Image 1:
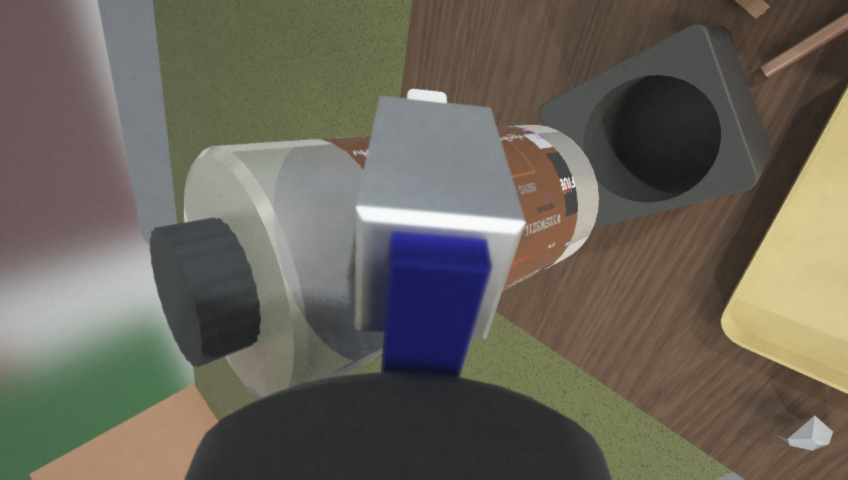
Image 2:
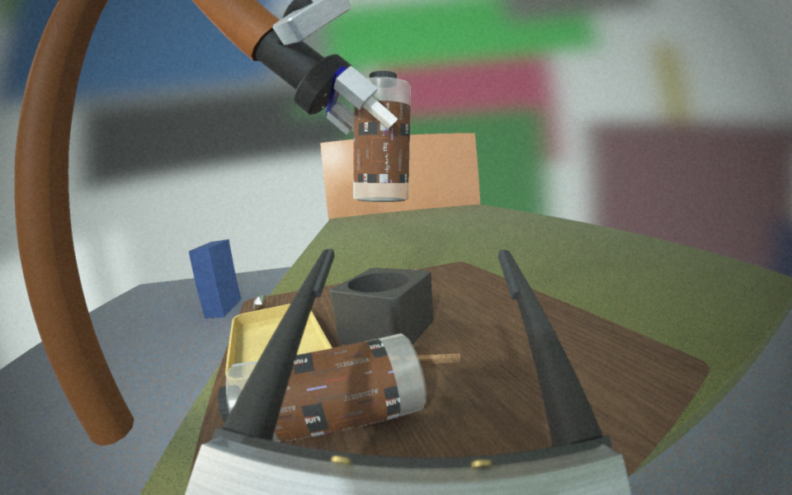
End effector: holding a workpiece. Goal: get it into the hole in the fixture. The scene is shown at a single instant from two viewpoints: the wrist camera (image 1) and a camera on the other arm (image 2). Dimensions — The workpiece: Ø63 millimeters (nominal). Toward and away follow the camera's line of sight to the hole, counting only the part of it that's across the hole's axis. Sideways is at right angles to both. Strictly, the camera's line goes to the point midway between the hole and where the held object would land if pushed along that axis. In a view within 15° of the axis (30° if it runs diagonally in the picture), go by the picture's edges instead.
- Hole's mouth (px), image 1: [645, 142]
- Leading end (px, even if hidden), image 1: [531, 196]
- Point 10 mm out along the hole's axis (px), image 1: [639, 145]
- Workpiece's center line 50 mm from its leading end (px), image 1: [460, 216]
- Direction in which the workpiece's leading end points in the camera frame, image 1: [0.70, -0.22, 0.67]
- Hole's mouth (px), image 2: [378, 281]
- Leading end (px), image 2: [380, 199]
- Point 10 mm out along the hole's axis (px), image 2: [377, 273]
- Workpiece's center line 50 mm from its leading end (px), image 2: [381, 155]
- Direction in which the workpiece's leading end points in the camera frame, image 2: [-0.02, 0.96, 0.28]
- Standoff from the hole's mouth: 91.3 mm
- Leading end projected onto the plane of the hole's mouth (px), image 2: [388, 275]
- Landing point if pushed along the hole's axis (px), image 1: [605, 155]
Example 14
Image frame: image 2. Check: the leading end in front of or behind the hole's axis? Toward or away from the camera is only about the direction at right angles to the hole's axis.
Behind
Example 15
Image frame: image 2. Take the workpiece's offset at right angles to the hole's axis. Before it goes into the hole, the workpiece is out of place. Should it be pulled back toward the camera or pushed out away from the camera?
Pulled back
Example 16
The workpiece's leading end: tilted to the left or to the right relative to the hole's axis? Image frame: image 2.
Left
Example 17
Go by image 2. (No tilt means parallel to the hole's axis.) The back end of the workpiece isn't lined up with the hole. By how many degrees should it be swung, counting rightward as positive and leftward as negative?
-6.1°
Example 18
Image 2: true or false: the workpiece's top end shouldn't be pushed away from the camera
false
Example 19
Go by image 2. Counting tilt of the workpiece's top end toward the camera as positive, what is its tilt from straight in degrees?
3.5°
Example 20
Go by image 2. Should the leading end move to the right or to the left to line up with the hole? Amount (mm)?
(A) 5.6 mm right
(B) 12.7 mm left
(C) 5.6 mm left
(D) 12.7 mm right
B
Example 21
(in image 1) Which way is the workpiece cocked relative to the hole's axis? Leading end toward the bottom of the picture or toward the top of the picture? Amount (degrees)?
Down, 7.0°
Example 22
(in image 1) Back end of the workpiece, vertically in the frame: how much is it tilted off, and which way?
7.0°, up
